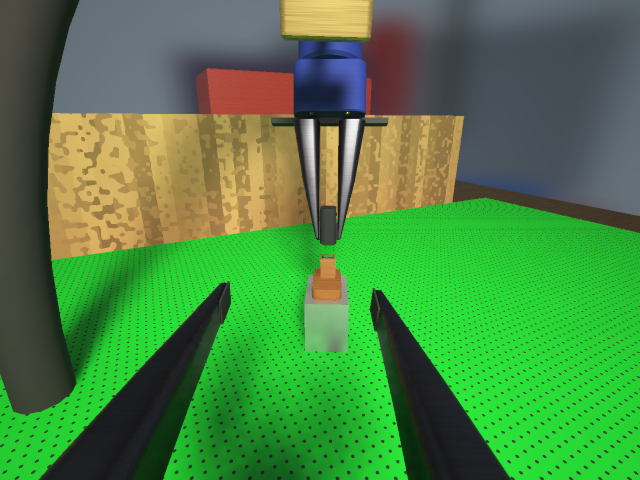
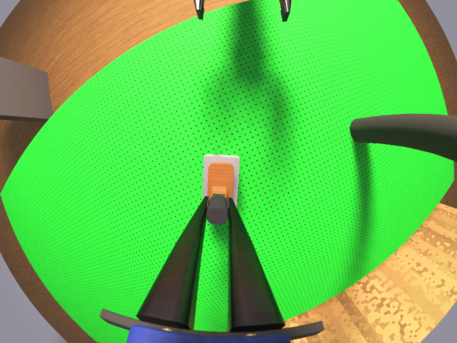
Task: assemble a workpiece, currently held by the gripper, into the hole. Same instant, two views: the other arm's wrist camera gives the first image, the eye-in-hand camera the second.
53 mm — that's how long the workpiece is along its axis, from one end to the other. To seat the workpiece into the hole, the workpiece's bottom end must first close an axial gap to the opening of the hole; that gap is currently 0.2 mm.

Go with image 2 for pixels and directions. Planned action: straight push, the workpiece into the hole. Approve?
Yes. It's lined up and straight, so slide it straight in.
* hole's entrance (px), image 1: (328, 256)
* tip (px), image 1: (328, 256)
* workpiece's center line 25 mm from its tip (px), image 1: (328, 233)
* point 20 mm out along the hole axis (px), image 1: (328, 238)
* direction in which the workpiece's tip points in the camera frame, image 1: [0.00, 0.94, 0.34]
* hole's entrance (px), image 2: (218, 197)
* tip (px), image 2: (218, 197)
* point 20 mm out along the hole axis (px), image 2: (218, 203)
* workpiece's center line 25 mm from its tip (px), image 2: (218, 205)
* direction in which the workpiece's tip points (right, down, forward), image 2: [-0.02, -0.13, 0.99]
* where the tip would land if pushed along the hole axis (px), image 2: (218, 197)
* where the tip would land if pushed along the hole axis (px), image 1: (328, 256)
